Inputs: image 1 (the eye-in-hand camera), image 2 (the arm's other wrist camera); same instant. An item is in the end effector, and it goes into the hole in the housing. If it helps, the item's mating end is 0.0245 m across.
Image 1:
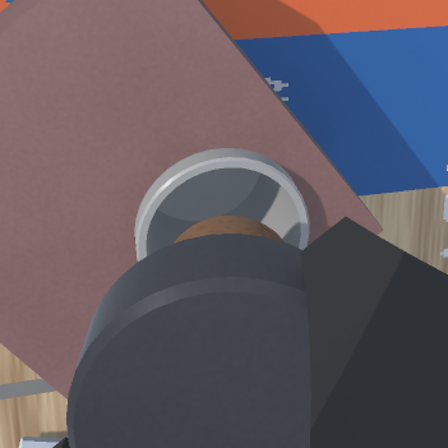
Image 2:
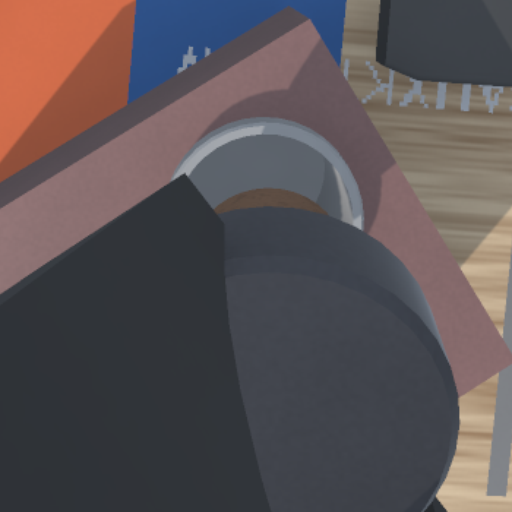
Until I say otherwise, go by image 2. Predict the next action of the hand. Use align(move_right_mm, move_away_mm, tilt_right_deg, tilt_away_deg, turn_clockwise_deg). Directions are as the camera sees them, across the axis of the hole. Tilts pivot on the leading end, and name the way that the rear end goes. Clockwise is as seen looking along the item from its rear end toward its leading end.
align(0.3, -1.0, 6, -9, 0)
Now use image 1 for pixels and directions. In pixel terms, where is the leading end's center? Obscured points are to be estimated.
(229, 276)
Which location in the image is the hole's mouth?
(225, 239)
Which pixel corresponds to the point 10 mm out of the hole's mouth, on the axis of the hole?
(237, 278)
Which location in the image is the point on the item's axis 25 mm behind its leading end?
(230, 410)
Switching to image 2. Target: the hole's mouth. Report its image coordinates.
(264, 223)
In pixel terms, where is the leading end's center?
(268, 258)
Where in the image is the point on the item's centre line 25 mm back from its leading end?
(270, 410)
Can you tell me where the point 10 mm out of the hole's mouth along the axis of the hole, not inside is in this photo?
(269, 252)
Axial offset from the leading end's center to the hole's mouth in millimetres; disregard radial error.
9.3 mm
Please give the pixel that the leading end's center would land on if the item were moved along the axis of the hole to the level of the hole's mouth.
(263, 231)
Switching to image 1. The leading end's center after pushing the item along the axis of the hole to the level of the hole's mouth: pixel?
(218, 240)
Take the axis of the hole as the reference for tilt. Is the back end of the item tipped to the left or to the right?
left
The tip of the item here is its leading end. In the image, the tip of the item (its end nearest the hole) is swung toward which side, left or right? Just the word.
right
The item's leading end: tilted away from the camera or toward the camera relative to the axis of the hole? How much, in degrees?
away, 5 deg
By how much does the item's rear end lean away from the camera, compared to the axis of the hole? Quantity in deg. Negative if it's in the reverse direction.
-5
